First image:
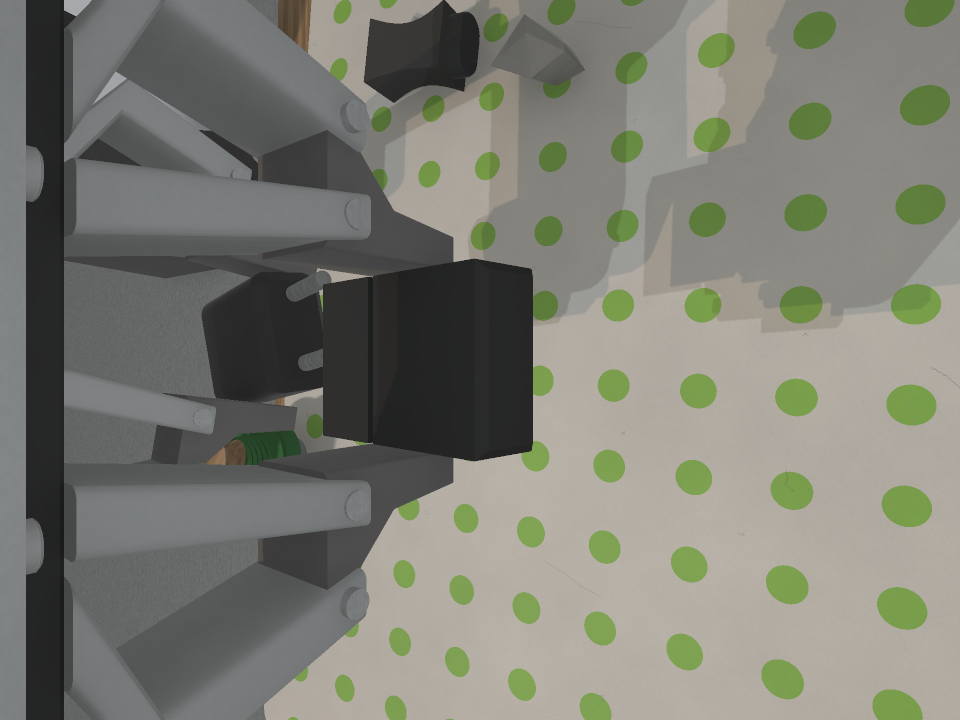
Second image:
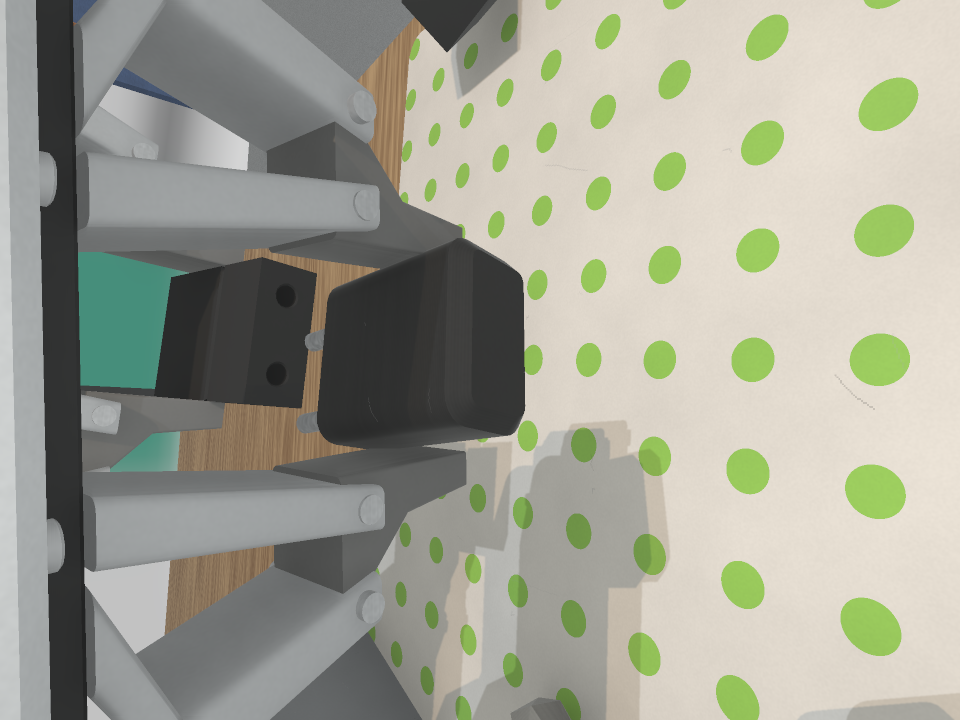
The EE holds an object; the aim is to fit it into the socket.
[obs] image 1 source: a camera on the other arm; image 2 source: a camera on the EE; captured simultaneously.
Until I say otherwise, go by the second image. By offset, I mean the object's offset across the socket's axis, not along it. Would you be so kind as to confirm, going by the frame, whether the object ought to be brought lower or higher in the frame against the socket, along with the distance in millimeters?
Higher, 11.2 mm

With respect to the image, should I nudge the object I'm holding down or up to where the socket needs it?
up

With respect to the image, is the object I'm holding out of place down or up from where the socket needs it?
down

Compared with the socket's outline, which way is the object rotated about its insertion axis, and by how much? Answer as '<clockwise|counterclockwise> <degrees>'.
clockwise 5

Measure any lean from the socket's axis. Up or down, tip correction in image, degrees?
Up 10°

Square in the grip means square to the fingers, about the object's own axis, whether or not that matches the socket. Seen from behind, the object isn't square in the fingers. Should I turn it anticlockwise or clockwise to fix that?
anticlockwise

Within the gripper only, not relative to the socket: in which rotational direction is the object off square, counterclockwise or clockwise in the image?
Clockwise

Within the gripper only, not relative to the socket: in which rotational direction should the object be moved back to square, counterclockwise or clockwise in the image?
Counterclockwise
